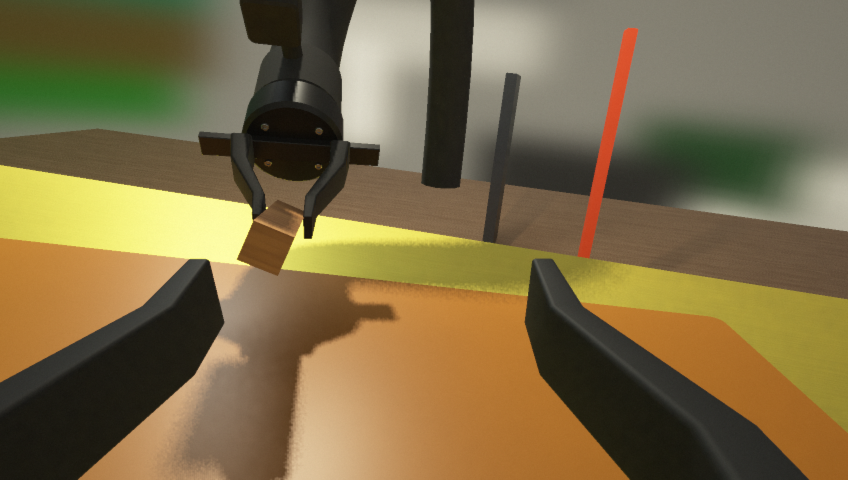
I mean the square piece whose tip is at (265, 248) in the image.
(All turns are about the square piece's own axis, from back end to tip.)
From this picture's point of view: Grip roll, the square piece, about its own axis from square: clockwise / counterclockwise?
Clockwise
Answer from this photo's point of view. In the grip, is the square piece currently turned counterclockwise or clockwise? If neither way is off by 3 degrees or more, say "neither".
Clockwise
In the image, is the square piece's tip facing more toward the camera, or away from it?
Toward
